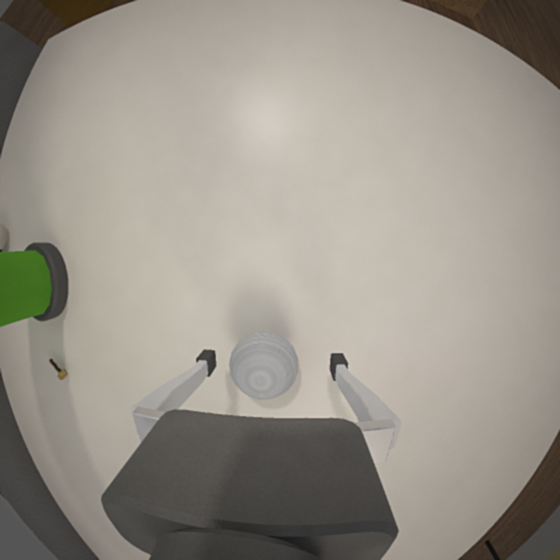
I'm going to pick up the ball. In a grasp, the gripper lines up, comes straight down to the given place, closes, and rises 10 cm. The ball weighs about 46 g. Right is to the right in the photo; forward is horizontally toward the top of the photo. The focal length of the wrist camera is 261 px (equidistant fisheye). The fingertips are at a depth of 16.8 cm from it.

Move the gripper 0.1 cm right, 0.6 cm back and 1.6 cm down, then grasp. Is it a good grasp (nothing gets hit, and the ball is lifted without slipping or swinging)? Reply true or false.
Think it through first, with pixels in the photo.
Open fingertips: (223, 358) and (326, 361)
Their height above the table: 3.1 cm
Way in: clear.
The fingers overlap it by 2.1 cm from their tips.
Width at the pads: 5.0 cm
Once gripped, the pads press on it about 10° from head-on.
Weight: about 46 g
Center of mass: (263, 365), 0.7 cm horizontally from the middle of where it's gripped
The pads can hold that.
Answer: true

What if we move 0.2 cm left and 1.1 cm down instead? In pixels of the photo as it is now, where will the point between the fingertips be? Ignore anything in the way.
(270, 355)

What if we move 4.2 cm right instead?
(334, 361)

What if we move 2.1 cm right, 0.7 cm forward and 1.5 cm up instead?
(305, 362)

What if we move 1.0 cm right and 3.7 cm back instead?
(286, 407)

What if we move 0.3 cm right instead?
(276, 361)

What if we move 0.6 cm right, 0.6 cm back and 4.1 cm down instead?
(282, 347)
